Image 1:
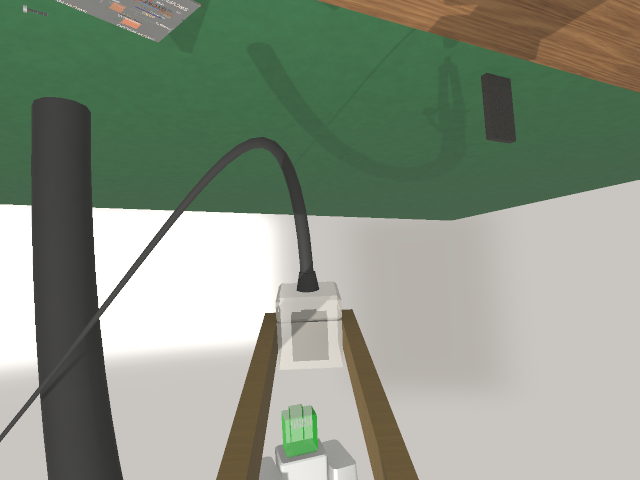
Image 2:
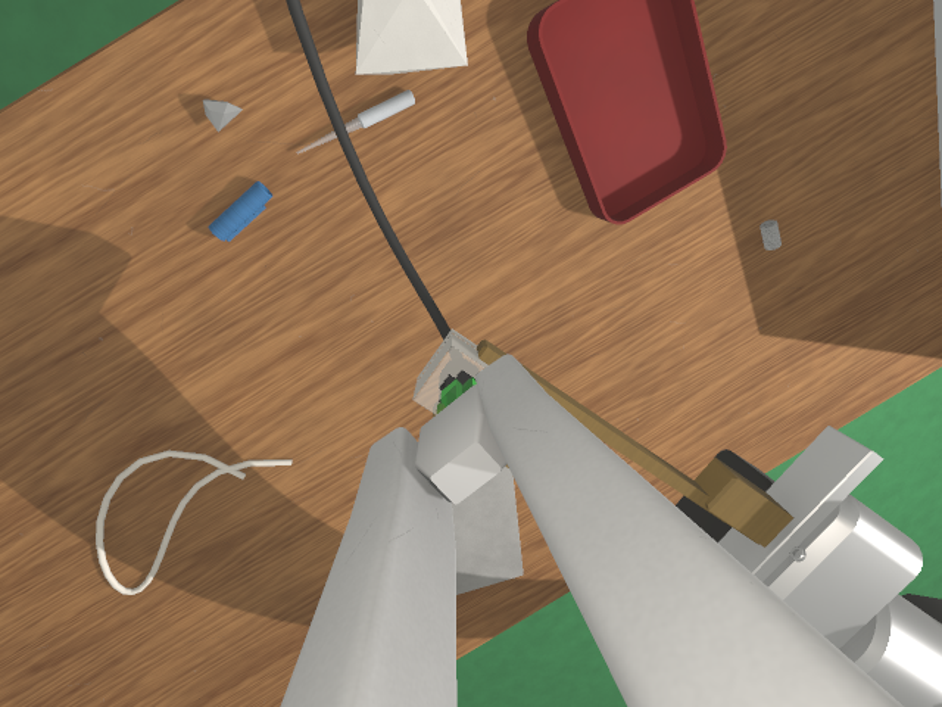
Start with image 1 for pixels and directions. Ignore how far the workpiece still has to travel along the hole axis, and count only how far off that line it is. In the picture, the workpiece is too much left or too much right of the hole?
Too much left
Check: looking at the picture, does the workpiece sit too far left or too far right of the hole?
Too far left
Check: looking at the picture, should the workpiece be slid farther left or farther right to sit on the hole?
Farther right
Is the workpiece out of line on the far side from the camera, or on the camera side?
On the far side from the camera, 3.0 mm.
